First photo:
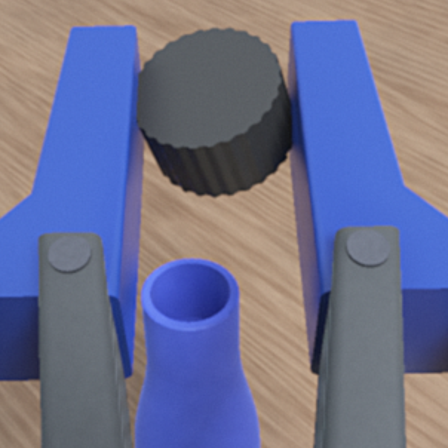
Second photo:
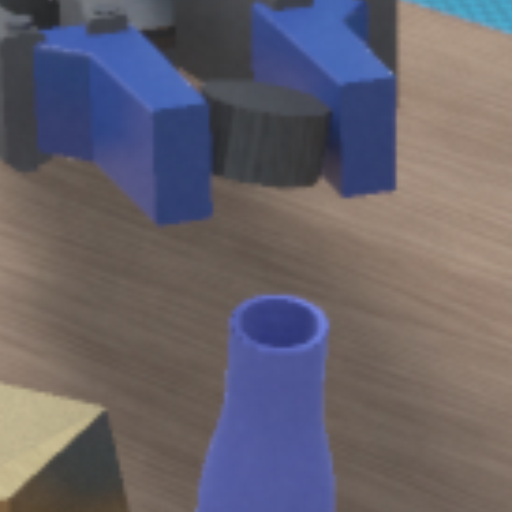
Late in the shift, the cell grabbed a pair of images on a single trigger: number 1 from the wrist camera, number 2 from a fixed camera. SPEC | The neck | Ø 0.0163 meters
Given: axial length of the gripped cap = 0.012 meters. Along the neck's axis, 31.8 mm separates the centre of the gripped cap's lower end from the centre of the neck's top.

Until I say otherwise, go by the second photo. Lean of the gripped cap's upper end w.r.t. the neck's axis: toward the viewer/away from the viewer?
away

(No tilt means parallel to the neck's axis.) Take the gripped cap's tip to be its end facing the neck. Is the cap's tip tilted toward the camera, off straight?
Yes.

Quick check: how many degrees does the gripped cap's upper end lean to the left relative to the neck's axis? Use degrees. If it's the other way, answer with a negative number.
-6

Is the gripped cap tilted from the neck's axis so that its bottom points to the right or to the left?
left

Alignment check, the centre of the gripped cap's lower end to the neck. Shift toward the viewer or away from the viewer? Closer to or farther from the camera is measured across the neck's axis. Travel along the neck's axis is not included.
away

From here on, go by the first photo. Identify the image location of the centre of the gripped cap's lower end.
[224, 135]

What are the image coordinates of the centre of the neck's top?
[190, 291]

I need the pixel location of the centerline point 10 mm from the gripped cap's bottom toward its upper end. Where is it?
[207, 92]

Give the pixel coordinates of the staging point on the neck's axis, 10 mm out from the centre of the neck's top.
[188, 246]

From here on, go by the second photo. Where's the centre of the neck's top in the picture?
[279, 322]

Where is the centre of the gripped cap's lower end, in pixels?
[254, 168]

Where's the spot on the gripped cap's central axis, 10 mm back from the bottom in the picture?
[265, 108]

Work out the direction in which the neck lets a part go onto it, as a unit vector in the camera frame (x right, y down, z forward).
[0.00, 0.82, 0.57]

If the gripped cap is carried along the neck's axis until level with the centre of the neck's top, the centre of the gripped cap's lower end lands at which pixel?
[244, 327]

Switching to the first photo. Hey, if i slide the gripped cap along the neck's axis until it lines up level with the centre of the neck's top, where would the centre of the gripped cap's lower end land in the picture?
[226, 291]

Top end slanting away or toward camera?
toward

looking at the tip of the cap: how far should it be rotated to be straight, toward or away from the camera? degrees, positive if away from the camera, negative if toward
-16°
